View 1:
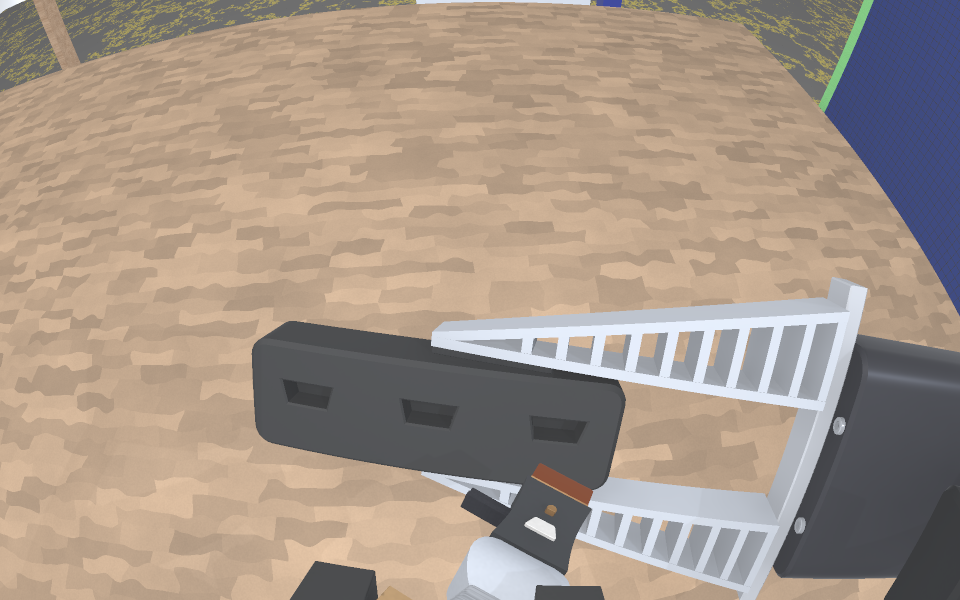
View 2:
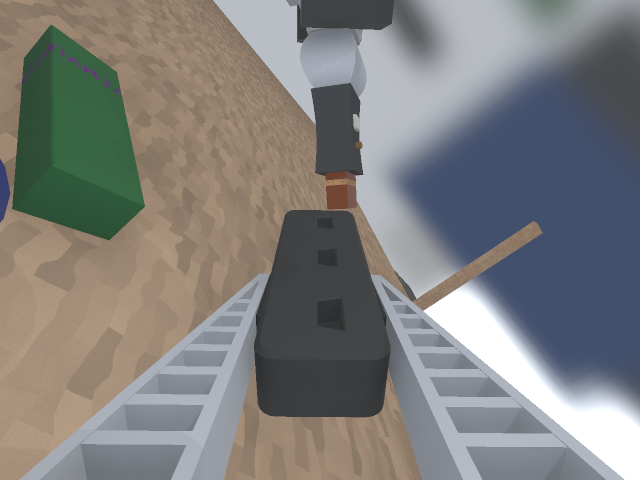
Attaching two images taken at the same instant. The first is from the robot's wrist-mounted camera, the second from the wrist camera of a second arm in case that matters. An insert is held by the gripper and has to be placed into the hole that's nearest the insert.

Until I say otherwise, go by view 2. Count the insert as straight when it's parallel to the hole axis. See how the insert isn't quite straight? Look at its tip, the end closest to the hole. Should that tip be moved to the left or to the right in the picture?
Left
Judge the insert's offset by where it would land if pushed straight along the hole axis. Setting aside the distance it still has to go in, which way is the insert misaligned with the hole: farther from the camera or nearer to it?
Farther
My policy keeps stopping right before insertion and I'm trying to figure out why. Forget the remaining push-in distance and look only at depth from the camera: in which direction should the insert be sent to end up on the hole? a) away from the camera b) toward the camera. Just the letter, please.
b
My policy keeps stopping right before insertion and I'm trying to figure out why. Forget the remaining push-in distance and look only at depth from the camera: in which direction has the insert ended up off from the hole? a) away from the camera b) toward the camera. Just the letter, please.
a
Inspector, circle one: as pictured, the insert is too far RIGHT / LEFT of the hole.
Right
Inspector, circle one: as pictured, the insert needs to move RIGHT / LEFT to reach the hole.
Left
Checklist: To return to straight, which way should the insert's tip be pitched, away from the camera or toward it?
The tip should be pitched 18° away from the camera.
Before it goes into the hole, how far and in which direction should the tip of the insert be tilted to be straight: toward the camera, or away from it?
18° away from the camera
